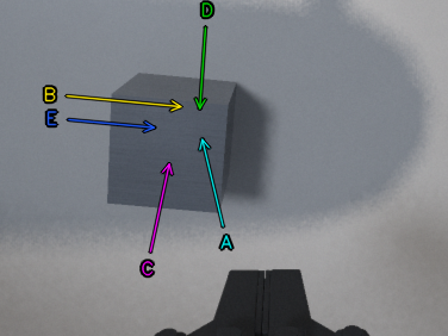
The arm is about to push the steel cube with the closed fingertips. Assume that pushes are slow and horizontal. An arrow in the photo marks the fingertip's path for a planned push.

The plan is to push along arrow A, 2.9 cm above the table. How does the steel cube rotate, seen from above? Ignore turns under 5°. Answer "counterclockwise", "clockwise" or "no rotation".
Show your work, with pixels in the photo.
The push goes from (223, 226) to (202, 139).
In the photo, it goes mostly up.
The center of mass is at (176, 138).
The push's line passes right of the center of mass.
Pushing up, right of the center of mass, turns it counterclockwise.
Answer: counterclockwise
